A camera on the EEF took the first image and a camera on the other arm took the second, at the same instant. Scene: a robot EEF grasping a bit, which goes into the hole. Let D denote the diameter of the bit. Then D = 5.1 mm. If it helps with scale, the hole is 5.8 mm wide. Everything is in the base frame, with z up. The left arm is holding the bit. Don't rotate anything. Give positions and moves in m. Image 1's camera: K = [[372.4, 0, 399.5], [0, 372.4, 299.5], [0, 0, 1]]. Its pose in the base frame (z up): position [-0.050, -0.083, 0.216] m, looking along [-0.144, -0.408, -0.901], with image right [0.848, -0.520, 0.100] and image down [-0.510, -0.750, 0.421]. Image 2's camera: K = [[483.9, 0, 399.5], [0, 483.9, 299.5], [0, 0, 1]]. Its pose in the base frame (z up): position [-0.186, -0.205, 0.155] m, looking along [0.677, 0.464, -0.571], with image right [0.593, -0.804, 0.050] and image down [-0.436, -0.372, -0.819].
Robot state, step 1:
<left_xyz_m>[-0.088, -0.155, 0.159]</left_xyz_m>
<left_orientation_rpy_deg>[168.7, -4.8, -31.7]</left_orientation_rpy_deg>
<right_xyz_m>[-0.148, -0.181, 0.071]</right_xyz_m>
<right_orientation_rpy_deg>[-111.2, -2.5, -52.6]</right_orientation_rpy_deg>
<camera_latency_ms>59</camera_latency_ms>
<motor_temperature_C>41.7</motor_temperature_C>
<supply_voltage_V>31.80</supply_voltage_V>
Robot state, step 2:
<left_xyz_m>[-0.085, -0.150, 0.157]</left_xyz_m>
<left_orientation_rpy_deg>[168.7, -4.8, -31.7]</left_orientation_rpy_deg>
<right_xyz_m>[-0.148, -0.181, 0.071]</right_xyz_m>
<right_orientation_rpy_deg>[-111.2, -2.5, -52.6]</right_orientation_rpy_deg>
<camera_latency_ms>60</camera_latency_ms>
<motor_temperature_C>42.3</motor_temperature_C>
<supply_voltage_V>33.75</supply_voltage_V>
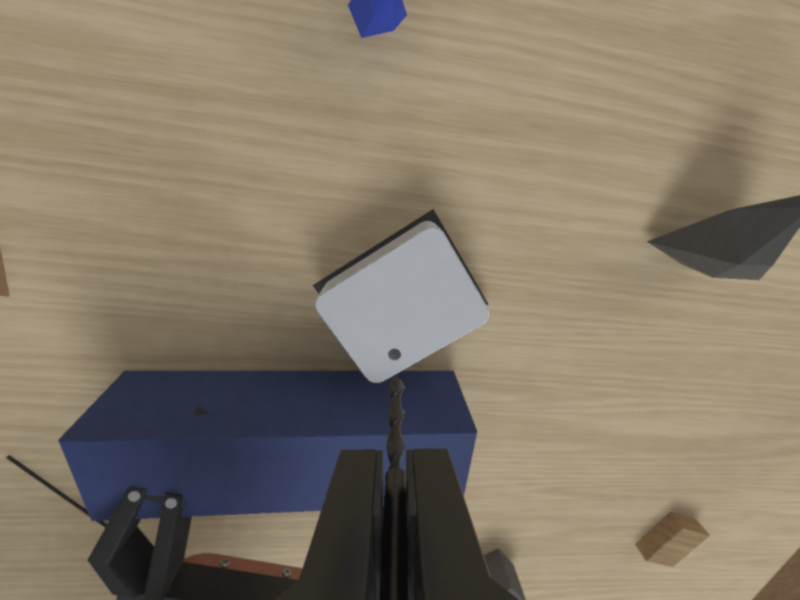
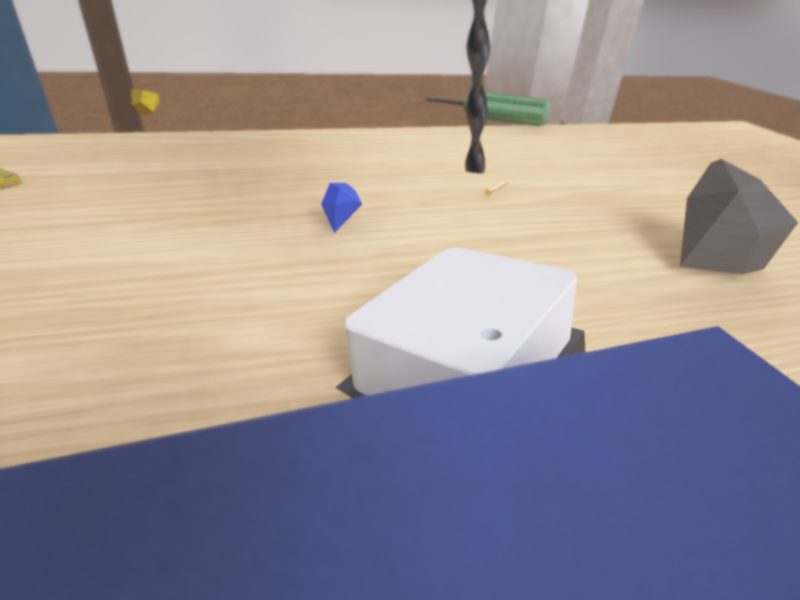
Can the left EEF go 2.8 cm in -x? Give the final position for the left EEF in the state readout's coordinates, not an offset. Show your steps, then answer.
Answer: Now at [-0.085, -0.150, 0.157]
Move by [-0.028, 0.000, 0.000]
x: -0.085 - 0.028 = -0.113
y: -0.150 + 0.000 = -0.150
z: 0.157 + 0.000 = 0.157
Answer: [-0.113, -0.150, 0.157]
